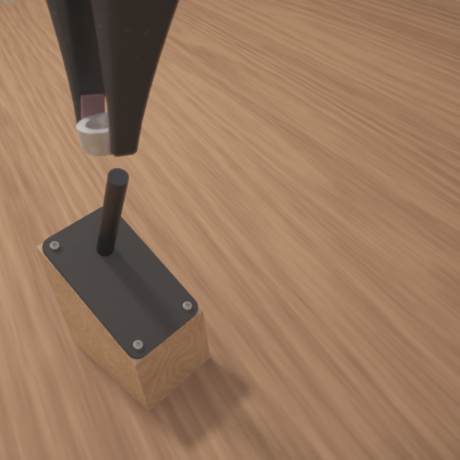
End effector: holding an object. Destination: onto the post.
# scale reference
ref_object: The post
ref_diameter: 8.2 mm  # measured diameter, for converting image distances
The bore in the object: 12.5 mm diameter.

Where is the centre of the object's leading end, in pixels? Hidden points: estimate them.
(108, 144)
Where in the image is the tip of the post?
(118, 176)
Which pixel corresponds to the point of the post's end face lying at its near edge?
(117, 185)
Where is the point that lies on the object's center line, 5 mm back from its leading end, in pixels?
(105, 131)
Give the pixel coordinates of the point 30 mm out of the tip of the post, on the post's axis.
(127, 125)
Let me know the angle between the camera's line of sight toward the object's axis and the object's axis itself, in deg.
67 deg
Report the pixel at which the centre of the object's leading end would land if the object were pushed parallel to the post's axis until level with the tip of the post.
(104, 171)
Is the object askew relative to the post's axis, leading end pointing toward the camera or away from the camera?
Toward
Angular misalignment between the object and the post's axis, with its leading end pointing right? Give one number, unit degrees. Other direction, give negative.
+20
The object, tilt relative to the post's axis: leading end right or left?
Right
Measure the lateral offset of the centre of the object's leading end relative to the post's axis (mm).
5.6 mm
